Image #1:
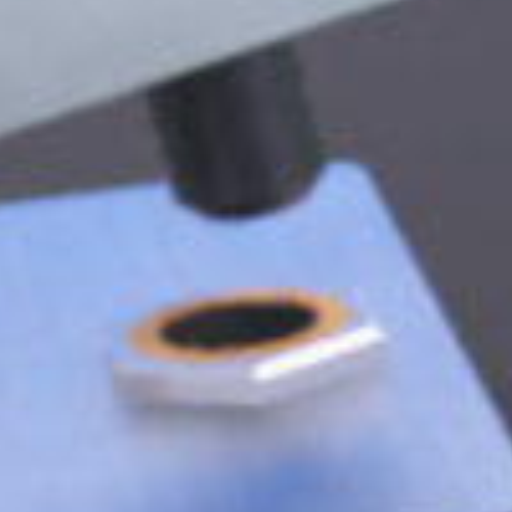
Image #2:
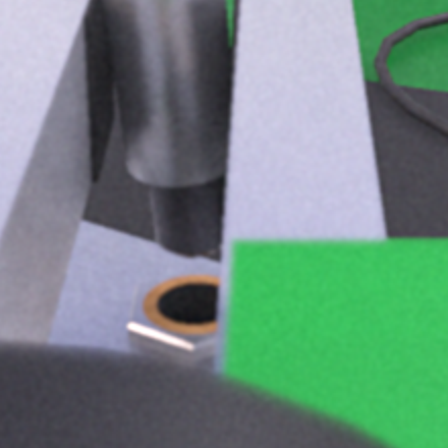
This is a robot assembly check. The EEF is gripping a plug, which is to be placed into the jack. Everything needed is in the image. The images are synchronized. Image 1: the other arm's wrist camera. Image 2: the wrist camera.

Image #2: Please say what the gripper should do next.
Tilt the plug's top 6° right and 4° farther from the camera, pivoting on its tip. Shift the plug 2.9 mm closer to the camera. Then guide it straight in.
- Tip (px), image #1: (256, 204)
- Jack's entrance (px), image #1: (239, 325)
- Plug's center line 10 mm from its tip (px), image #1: (219, 65)
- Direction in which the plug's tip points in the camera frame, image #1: [0.17, 0.91, 0.38]
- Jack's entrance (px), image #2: (196, 303)
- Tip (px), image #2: (195, 242)
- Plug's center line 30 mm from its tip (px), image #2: (171, 49)
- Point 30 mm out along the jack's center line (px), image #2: (194, 105)
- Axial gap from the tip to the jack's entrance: 7.9 mm
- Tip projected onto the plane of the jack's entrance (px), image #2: (196, 292)
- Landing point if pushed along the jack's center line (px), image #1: (272, 313)
